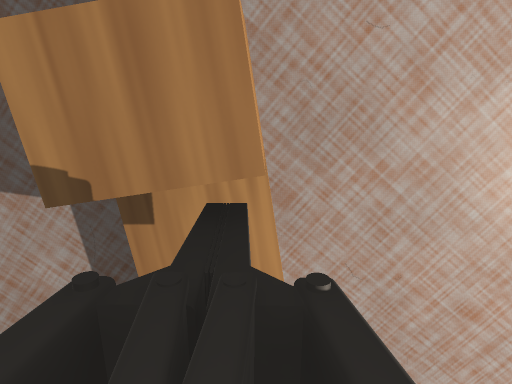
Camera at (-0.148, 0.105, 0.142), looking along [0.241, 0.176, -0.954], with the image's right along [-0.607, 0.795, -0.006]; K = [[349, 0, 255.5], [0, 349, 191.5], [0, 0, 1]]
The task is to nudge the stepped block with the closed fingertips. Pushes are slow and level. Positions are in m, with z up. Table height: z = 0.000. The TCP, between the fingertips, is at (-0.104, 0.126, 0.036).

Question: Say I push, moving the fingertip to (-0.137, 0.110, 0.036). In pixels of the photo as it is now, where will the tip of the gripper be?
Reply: (246, 125)

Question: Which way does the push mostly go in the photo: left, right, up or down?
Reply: up

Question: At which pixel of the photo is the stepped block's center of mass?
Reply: (180, 156)

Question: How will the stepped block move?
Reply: It slides, and turns counterclockwise by about 15° (seen from above).

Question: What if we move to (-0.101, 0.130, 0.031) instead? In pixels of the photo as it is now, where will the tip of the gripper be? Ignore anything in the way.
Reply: (231, 242)

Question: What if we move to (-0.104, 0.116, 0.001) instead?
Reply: (215, 187)

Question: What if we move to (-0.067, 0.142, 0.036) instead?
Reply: (202, 332)

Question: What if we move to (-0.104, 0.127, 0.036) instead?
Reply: (230, 235)

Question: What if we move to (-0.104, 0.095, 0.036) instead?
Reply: (147, 178)
